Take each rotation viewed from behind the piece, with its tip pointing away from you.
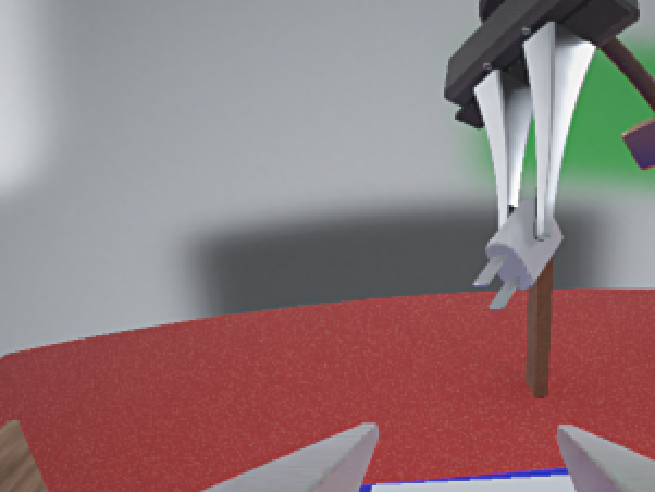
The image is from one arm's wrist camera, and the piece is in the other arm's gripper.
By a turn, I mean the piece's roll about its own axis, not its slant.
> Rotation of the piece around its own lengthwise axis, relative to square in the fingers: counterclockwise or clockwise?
counterclockwise
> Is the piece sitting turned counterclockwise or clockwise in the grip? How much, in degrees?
counterclockwise, 19°
